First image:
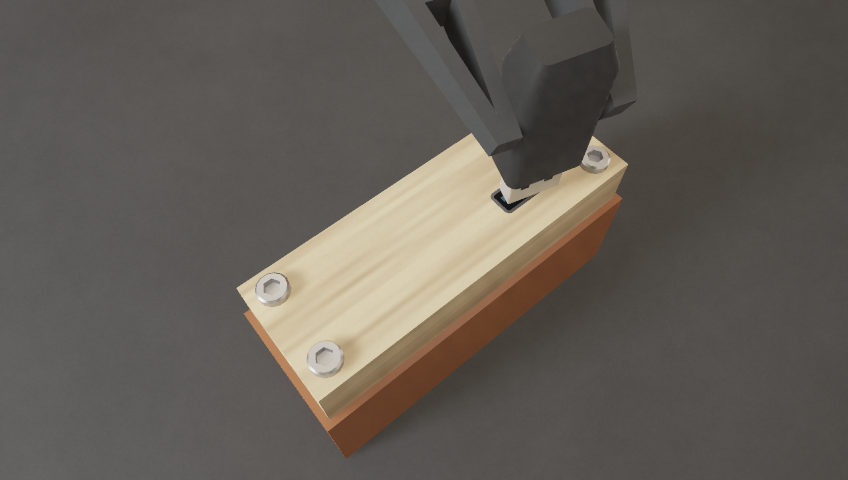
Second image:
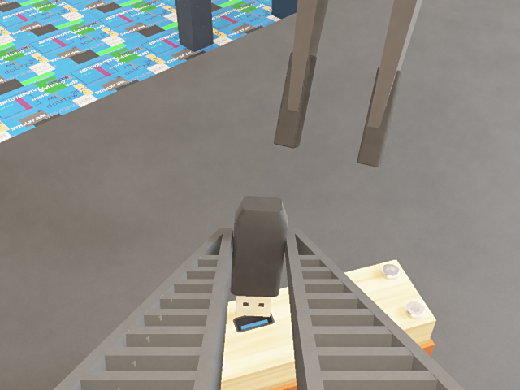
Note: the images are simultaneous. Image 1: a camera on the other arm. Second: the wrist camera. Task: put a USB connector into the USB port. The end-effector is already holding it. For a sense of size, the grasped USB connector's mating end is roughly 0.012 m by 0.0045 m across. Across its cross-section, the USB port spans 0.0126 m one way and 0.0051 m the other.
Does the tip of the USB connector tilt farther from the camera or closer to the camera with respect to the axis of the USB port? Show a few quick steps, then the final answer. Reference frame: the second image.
Tip at (252, 311)
30 mm back along its center line: (258, 245)
If it were straight, that would be at (251, 253)
The difference has a component of 8.3 px farther from the camera
At about 2.35 px/mm, that's 8.3 / 2.35 = 3.5 mm
Its tail end leans asin(3.5 / 30) = 7° that way, so its tip points closer to the camera
So: closer

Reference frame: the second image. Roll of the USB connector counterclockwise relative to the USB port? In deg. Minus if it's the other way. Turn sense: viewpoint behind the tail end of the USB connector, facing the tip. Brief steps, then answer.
Across its tip, its midline runs from (235, 310) to (269, 312)
Matched to the USB port, that would run from (236, 314) to (268, 308)
So it's rolled about 18° clockwise
So: -18

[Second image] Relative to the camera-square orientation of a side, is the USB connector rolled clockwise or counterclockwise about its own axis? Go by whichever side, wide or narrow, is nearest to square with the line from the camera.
counterclockwise

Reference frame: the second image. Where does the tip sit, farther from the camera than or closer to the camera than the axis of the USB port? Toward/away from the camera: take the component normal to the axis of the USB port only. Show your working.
The second image: tip at (252, 311), USB port at (253, 320)
The first image: tip at (528, 186), USB port at (521, 188)
Let g be the gap along the axis, d the offset away from the second image's camera, and s the offset to the right in the second image
s ≈ -0.4 mm
In the second image it looks 3.3 mm out along the axis: 0.58 g + 0.81 d = 3.3
In the first image it looks 0.8 mm out along the axis: 0.59 g - 0.65 d - 0.48 s = 0.8
Solving: g = 3.1 mm, d = 1.9 mm
So: farther
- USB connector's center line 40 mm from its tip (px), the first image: (560, 65)
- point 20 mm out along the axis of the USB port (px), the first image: (534, 128)
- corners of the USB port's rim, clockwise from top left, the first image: (492, 196), (533, 167), (549, 181), (508, 211)
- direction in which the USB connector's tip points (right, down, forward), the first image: [0.03, 0.39, 0.92]
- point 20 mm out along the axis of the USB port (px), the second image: (253, 284)
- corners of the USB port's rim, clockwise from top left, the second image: (234, 319), (268, 310), (273, 322), (238, 331)
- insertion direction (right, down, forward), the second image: [0.00, 0.74, 0.67]
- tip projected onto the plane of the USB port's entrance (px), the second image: (252, 316)
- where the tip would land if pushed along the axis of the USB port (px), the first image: (526, 194)
